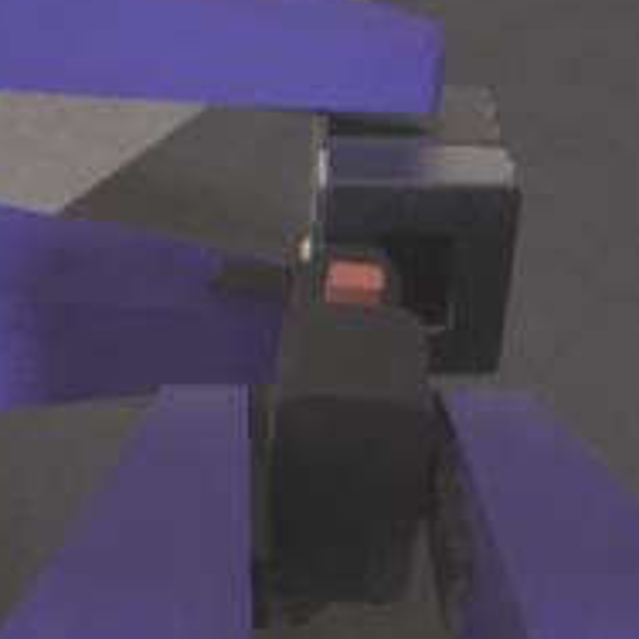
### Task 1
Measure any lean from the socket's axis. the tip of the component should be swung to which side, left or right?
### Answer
left

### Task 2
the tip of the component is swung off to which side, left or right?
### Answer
right

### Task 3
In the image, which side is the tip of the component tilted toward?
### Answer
Right

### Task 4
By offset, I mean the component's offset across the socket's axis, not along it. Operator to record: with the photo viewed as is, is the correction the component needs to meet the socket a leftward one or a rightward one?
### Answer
Rightward

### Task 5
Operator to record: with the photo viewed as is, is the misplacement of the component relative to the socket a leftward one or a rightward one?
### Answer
Leftward

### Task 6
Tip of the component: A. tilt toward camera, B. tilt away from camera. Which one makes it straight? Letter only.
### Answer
A

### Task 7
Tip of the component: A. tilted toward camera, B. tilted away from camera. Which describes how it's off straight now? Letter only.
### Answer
B
